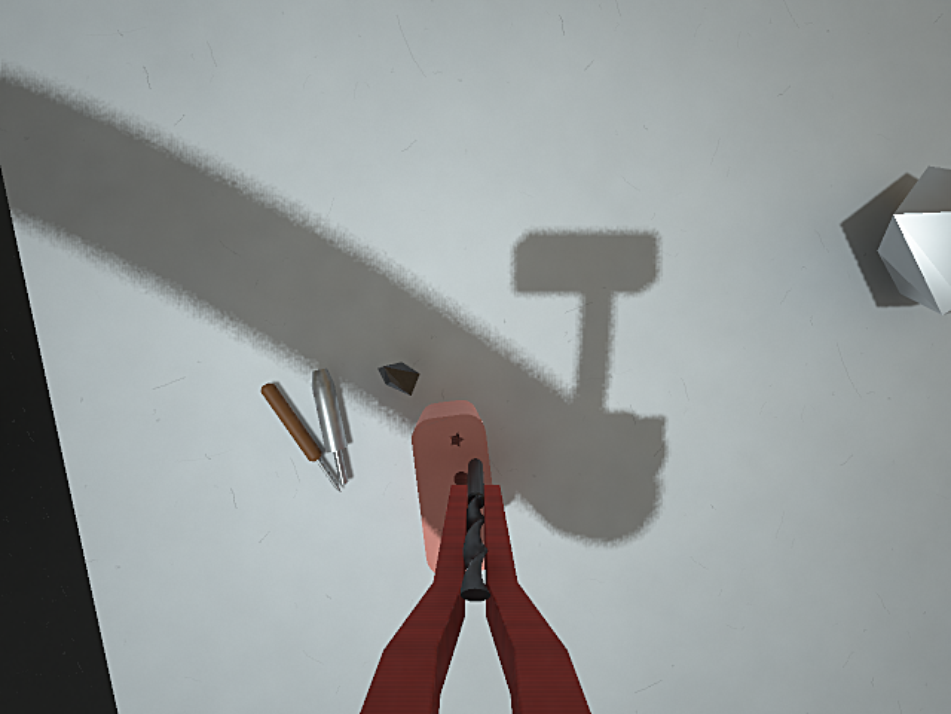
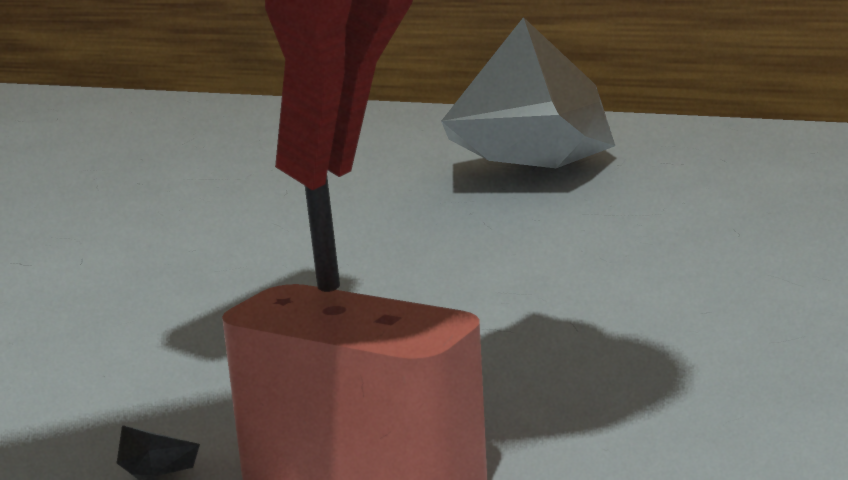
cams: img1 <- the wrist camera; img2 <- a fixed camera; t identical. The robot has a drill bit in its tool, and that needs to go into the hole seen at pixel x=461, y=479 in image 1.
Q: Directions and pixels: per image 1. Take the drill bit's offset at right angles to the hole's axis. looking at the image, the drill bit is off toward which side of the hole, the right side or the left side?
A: the right side

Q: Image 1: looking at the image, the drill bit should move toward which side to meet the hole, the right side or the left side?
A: the left side

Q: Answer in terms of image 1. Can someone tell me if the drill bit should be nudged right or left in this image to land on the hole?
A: It should be nudged left.

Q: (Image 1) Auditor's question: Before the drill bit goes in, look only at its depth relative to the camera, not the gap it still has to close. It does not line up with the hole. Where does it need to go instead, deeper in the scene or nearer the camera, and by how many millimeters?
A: Deeper in the scene, 5.4 mm

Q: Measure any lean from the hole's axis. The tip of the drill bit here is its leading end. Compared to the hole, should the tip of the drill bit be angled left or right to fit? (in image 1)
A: Left.

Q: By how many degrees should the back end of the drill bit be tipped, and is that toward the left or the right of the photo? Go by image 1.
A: 4°, toward the right.
